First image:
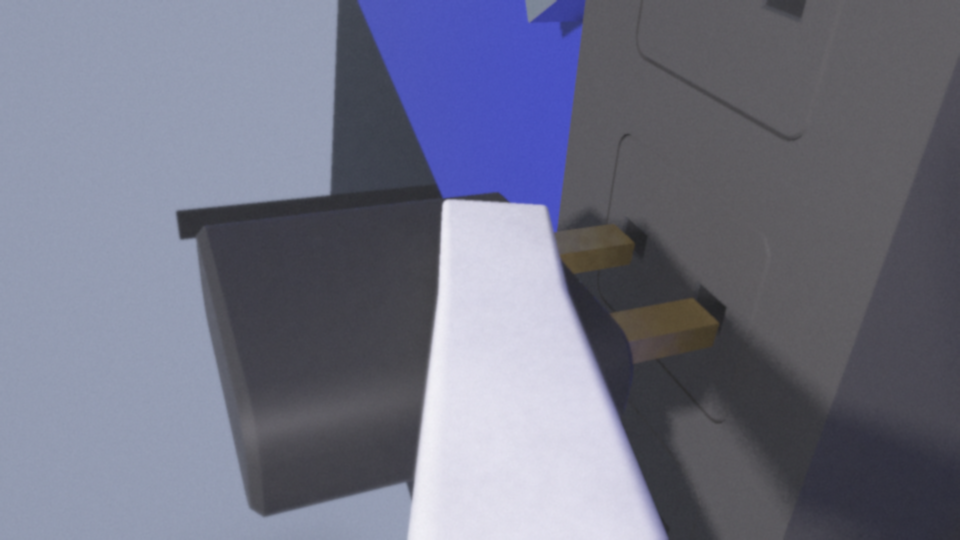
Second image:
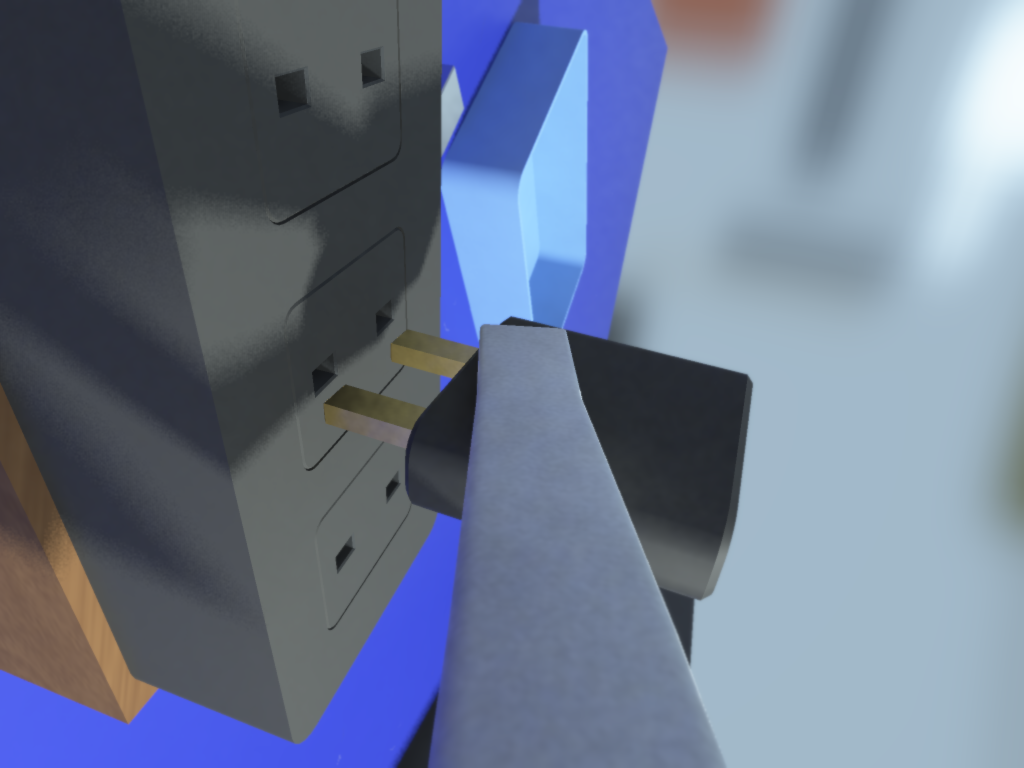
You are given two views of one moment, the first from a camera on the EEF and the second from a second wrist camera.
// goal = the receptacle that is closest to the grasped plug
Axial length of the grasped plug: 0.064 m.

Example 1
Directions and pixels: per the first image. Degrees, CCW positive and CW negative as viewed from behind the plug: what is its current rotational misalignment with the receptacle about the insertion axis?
-2°

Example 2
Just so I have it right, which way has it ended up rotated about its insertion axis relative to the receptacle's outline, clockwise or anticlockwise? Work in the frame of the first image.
Clockwise

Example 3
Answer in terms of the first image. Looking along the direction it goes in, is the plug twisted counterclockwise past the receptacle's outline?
No.

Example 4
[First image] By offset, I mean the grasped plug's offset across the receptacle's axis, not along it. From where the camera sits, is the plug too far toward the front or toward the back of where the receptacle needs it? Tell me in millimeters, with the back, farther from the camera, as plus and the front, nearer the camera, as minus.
-5 mm

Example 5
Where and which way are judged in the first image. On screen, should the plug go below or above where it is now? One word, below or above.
above

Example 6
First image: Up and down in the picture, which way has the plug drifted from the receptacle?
Down

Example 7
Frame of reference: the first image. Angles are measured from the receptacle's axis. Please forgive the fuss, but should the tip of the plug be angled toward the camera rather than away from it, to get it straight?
Yes

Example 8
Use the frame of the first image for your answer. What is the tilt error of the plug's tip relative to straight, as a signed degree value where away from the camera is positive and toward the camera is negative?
+2°
